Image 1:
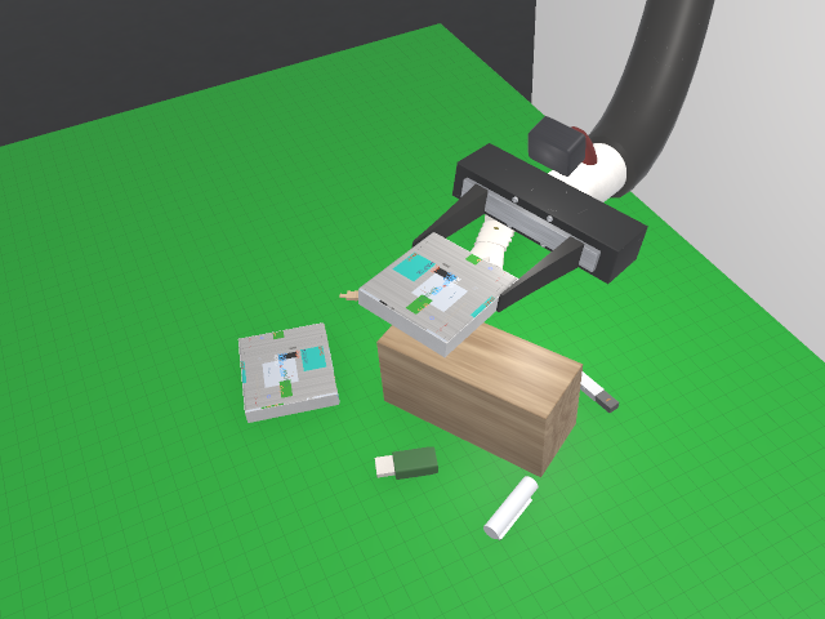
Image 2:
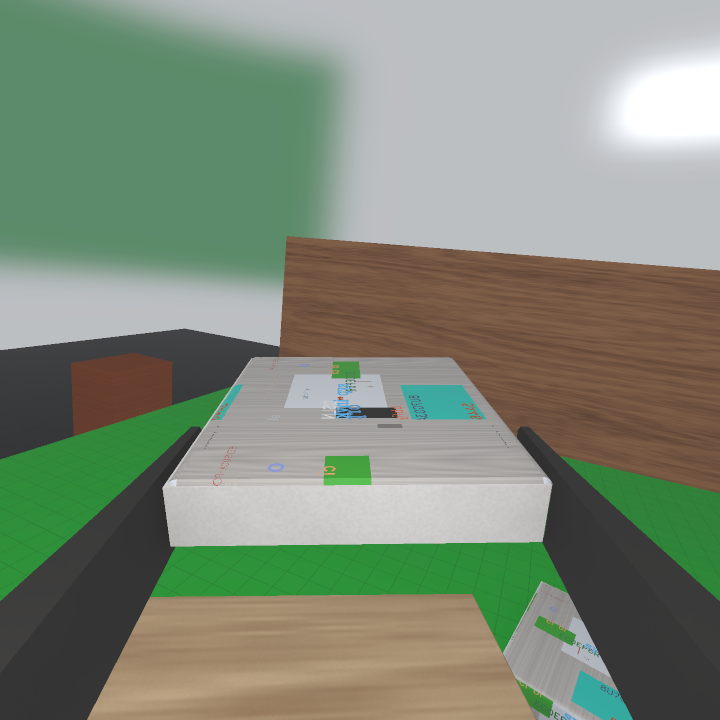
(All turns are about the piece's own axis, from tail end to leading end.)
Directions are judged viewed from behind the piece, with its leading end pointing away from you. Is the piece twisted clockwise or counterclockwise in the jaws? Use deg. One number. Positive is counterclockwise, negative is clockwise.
-1
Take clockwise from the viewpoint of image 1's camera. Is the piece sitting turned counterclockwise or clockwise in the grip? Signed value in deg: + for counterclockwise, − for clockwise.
1
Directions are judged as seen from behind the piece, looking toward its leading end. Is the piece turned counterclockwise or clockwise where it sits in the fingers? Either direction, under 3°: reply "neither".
neither
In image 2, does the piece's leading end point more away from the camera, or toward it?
Away
